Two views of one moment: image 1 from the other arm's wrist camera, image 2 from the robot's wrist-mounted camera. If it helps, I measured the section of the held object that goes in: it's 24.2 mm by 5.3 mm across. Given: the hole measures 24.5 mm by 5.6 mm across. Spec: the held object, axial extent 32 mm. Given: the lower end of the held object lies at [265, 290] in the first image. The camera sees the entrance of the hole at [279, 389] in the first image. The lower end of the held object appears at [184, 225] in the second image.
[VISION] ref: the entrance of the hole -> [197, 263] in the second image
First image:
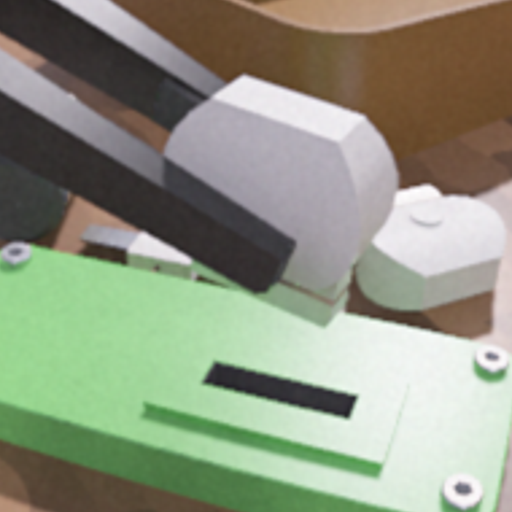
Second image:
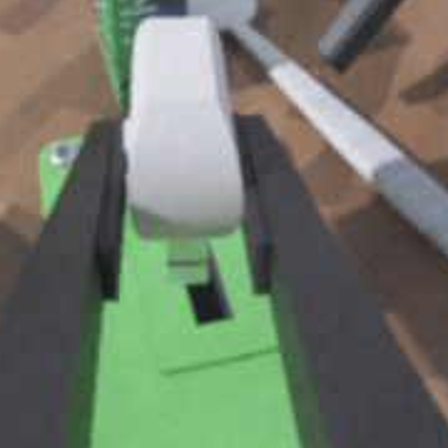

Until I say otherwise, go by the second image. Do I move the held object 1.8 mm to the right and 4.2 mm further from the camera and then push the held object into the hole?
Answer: No. Tilt the held object's tail end 6 degrees nearer to the camera, pivoting on its leading end. Twist it 10 degrees anticlockwise, as seen from its tail end. Then make that move, and guide it straight in.
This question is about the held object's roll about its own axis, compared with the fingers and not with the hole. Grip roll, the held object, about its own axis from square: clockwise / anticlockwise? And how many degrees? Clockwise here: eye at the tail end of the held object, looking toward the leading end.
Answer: 0 degrees
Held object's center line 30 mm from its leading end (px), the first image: [287, 118]
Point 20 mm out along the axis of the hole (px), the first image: [283, 289]
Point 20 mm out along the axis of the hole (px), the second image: [195, 192]
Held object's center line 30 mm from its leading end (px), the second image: [179, 66]
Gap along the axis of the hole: 17.0 mm
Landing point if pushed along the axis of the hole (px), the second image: [187, 283]
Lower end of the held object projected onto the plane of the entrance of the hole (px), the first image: [263, 373]
